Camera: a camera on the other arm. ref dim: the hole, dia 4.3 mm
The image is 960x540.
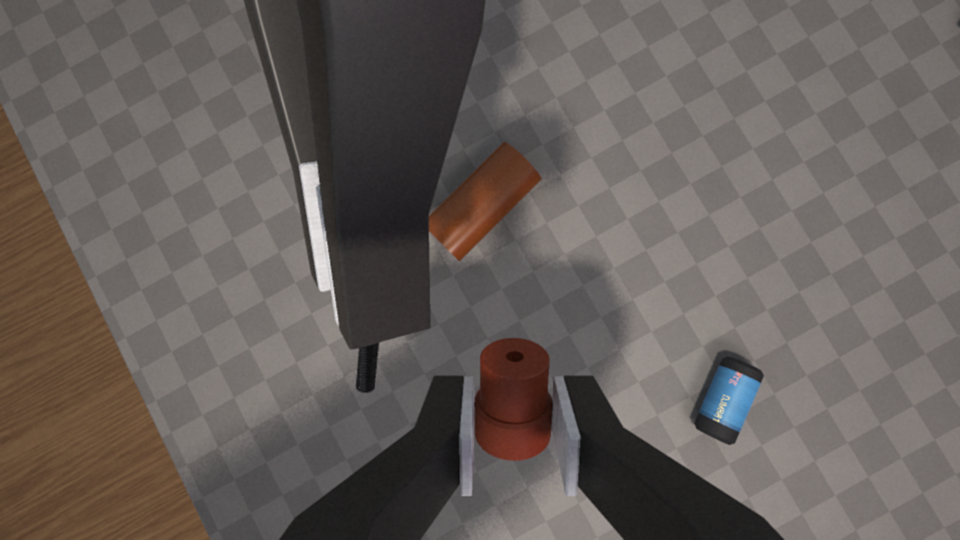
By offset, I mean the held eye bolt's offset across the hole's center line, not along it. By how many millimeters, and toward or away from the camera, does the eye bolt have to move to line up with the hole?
11 mm away from the camera.

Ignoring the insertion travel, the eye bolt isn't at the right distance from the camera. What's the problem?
It's too close to the camera.
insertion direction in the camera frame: [0.00, 0.90, 0.45]
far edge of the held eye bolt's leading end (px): [366, 382]
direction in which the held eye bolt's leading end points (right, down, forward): [-0.16, 0.92, 0.37]
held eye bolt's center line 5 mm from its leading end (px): [367, 367]

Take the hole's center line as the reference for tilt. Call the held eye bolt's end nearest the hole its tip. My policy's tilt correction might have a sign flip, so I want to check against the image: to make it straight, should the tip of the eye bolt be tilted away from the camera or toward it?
The tip should be tilted away from the camera.

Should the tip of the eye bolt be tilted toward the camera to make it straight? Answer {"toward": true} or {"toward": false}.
{"toward": false}

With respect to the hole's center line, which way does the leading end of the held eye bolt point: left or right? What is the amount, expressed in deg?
left, 9 degrees

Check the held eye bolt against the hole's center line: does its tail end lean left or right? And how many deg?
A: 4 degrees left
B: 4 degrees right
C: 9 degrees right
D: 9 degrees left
C

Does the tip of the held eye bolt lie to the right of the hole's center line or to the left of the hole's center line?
left

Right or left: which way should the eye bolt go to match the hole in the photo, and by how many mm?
Right, 33 mm
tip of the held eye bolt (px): [365, 387]
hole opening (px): [514, 356]
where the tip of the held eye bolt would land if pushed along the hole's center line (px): [366, 397]
